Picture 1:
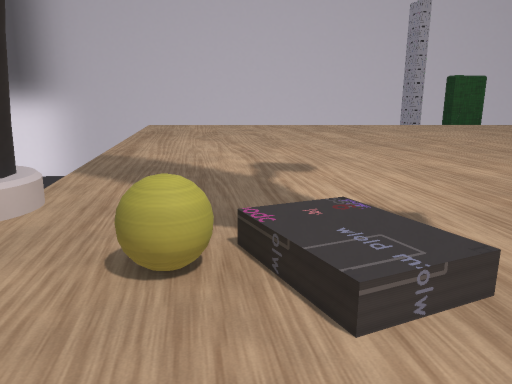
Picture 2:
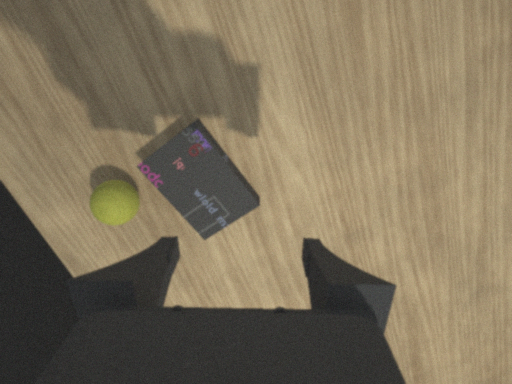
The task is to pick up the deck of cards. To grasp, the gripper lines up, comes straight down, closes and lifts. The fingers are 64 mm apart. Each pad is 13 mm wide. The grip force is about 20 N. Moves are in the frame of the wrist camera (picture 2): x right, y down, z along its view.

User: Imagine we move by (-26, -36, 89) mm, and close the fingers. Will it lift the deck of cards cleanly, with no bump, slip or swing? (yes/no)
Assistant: no

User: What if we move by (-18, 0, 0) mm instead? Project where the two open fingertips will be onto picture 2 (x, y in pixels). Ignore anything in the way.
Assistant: (144, 246) and (266, 247)

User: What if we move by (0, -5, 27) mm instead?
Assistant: (190, 229) and (295, 231)

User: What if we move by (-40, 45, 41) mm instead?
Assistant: (134, 302) and (231, 304)

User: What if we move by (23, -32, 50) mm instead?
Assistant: (231, 187) and (324, 188)

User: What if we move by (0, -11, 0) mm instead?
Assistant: (179, 225) and (302, 227)

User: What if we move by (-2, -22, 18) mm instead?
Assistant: (183, 203) and (293, 204)

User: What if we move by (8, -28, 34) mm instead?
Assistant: (205, 193) and (305, 194)
